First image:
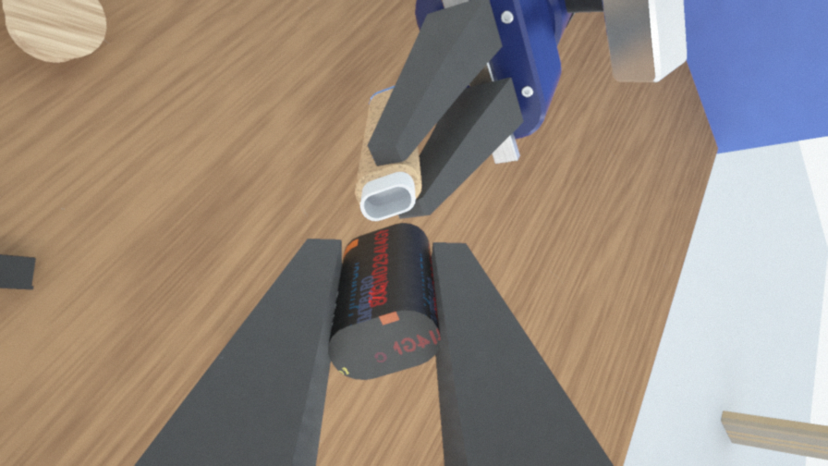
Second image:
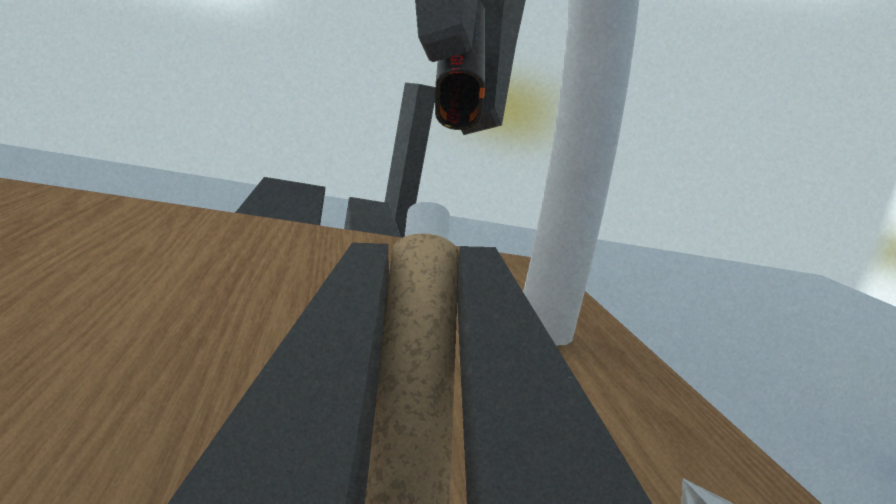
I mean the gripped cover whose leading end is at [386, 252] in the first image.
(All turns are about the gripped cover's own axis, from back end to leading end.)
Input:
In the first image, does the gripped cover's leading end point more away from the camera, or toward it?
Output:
Away
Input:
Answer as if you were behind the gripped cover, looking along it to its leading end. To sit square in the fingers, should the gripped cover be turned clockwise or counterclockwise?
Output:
Clockwise
